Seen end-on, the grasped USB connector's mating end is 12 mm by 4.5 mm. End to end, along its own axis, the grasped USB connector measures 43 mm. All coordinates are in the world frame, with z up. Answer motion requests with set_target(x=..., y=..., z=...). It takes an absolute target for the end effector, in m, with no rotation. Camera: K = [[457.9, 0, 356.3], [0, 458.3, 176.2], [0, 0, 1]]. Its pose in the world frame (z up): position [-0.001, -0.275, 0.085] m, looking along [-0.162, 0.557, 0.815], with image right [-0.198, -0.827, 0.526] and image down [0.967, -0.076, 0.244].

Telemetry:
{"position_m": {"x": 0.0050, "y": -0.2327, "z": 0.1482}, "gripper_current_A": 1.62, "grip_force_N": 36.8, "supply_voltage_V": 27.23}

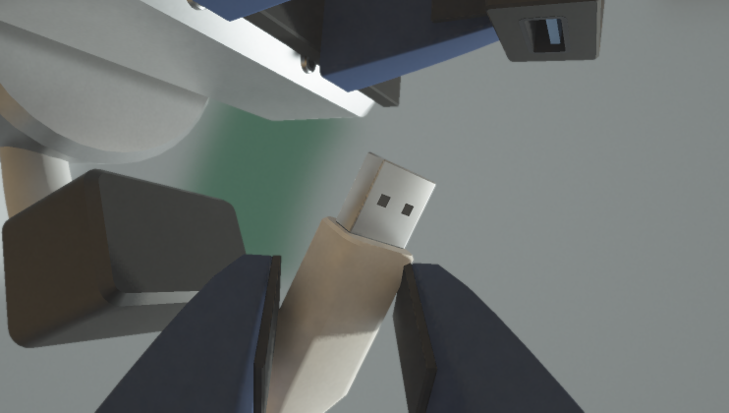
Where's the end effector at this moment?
{"x": 0.0050, "y": -0.2327, "z": 0.1482}
